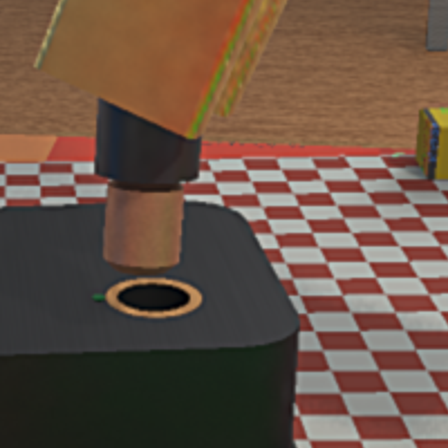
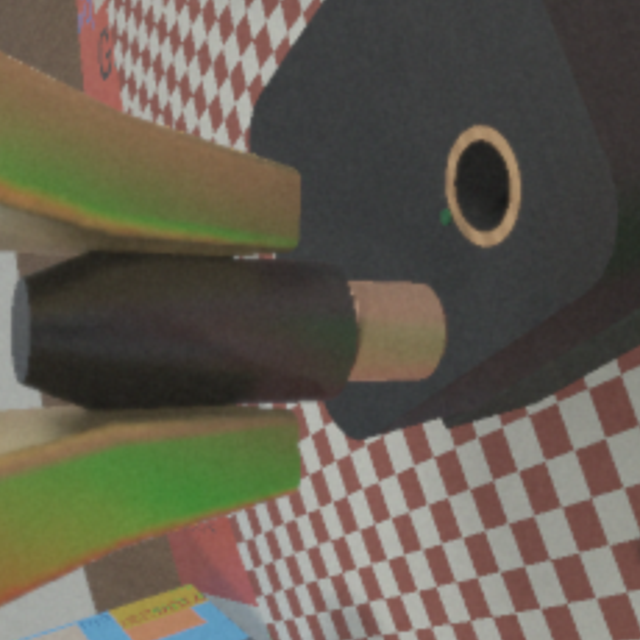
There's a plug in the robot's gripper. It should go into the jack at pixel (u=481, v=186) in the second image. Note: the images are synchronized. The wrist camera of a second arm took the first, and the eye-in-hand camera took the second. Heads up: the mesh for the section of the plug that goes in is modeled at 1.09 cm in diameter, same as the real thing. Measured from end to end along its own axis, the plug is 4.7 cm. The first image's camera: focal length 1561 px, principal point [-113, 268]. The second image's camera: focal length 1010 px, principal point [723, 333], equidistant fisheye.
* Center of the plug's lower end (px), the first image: [140, 269]
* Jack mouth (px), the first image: [153, 297]
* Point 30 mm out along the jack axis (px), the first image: [157, 113]
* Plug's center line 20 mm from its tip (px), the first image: [148, 132]
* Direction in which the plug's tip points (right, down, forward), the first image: [-0.02, 0.97, 0.24]
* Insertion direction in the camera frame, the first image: [0.04, 0.92, 0.39]
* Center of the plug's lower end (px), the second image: [429, 331]
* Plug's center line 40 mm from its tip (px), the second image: [89, 330]
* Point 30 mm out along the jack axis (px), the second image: [260, 210]
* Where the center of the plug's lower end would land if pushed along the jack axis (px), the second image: [505, 315]
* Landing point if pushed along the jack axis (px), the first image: [138, 340]
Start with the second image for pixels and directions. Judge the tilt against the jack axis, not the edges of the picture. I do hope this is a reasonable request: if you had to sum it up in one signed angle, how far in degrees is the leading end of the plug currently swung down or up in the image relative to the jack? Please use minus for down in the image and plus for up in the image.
-10°
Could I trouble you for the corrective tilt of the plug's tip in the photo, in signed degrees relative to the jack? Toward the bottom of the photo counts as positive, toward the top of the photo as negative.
-10°
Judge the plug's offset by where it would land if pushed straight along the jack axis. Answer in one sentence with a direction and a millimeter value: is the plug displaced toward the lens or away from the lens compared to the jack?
It is displaced 1.1 mm toward the lens.
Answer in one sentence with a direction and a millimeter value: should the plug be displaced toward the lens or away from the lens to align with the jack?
It should be displaced 1.1 mm away from the lens.
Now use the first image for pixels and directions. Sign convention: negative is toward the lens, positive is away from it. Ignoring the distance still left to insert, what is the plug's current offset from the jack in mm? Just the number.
-15.9
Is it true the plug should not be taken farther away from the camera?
No
